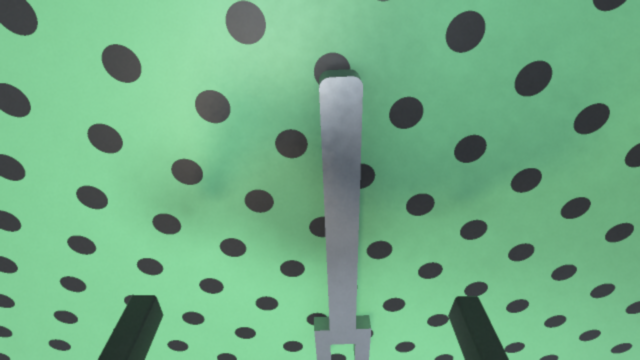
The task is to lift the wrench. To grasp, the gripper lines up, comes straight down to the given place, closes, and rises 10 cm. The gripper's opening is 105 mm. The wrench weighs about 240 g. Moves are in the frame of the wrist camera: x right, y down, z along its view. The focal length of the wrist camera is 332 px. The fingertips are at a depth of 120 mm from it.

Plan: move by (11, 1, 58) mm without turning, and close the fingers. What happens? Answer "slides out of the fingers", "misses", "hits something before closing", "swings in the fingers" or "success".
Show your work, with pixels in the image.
Open fingertips: (233, 265) and (429, 266)
Their height above the table: 2 mm
Way in: clear.
The fingers overlap it by 7 mm from their tips.
Width at the pads: 15 mm
Once gripped, the pads press on it head-on.
Weight: about 240 g
Center of mass: (341, 267), 1 mm horizontally from the middle of where it's gripped
The pads can hold that.
Answer: success
